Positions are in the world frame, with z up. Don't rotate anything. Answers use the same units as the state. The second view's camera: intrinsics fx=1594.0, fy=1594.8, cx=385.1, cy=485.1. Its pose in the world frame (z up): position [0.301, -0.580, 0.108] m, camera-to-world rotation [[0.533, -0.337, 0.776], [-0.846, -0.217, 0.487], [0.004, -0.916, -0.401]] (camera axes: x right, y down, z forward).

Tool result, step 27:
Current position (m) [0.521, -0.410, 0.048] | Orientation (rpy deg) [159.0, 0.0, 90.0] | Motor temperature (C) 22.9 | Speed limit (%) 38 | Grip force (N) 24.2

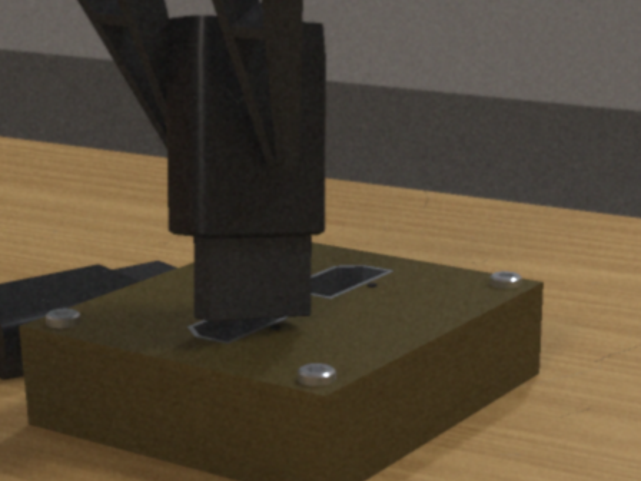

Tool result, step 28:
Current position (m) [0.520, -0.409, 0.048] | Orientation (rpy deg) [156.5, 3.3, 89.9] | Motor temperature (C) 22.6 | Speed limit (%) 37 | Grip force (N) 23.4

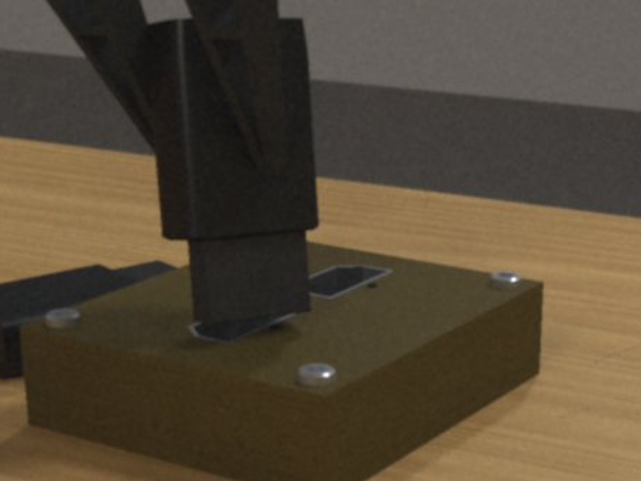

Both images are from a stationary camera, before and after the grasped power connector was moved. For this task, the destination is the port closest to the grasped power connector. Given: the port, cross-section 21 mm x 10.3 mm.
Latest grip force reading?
23.4 N

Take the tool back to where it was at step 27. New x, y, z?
[0.521, -0.410, 0.048]
